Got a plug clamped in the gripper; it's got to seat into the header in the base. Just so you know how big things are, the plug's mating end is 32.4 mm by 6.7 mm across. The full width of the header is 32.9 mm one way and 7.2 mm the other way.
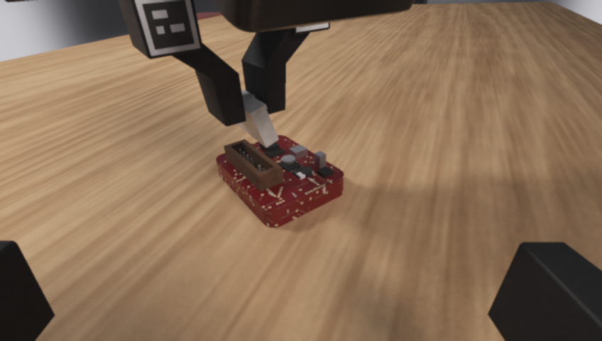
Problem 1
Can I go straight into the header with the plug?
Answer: Not yet. Tilt the plug's upper end 15 deg right and 7 deg to the far side, pivoting on its lower end. Shift the plug 3.9 mm left and 4.0 mm to the far side. Then guide it straight in.
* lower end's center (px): [255, 131]
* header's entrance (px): [250, 155]
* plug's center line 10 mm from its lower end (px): [247, 113]
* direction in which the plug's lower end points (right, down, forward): [0.28, 0.70, 0.65]
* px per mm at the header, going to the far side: 1.0
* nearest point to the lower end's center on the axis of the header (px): [246, 128]
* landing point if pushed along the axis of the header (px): [259, 158]
